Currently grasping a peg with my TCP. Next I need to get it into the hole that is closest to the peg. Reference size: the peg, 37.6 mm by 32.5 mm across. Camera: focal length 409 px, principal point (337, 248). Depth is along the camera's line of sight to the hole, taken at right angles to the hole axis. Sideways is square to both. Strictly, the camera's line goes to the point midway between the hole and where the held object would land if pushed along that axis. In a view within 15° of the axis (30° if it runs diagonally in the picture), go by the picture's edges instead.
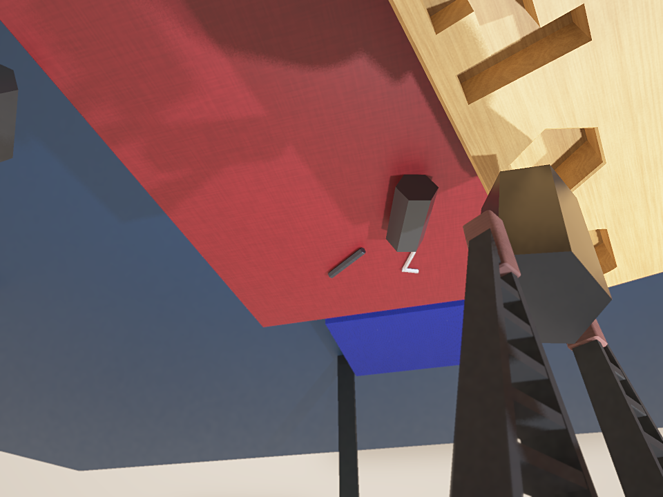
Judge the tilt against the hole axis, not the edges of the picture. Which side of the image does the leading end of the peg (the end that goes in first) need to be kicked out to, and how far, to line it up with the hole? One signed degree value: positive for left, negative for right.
5°

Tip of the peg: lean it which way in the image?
Left

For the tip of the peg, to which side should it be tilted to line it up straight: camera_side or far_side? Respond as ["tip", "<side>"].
["tip", "camera_side"]

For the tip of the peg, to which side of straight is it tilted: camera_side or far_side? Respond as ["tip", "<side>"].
["tip", "far_side"]

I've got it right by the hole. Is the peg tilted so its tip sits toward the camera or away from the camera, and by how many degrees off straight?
Tip away from the camera, 21°

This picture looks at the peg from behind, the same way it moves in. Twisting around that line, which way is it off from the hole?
Counterclockwise.

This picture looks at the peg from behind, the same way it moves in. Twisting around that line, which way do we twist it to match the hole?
Clockwise.

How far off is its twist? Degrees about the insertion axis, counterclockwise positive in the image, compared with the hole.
+16

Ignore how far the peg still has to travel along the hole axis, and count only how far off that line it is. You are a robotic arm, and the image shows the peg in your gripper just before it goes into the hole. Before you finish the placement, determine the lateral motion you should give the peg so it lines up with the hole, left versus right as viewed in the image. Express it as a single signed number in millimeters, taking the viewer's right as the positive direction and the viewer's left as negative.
+17 mm
